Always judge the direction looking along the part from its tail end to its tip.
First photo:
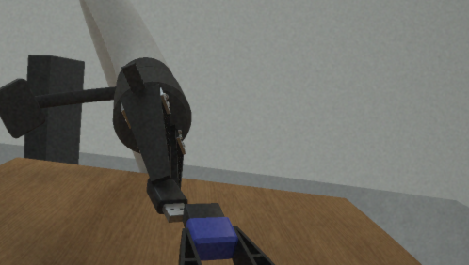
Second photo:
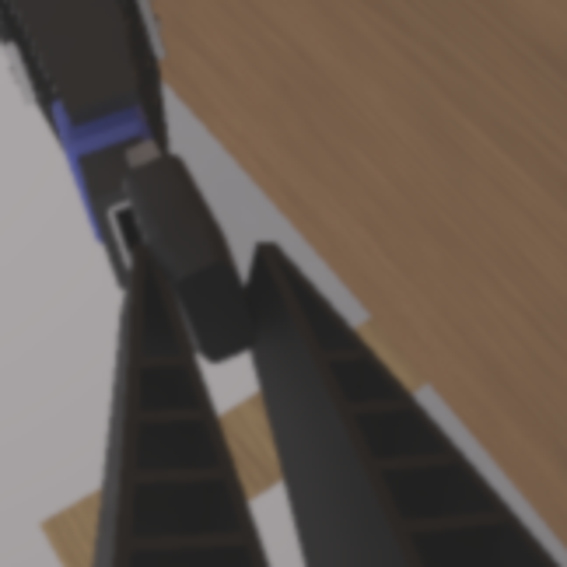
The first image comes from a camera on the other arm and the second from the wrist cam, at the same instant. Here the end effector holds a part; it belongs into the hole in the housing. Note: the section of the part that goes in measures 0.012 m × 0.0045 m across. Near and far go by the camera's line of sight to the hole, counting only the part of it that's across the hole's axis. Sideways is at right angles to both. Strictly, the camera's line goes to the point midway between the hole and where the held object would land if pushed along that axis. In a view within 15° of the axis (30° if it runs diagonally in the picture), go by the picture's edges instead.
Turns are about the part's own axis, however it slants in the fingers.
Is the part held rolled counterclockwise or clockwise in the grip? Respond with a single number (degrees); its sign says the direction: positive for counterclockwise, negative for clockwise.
26.6
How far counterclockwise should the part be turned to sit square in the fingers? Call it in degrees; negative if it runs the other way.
-26.6
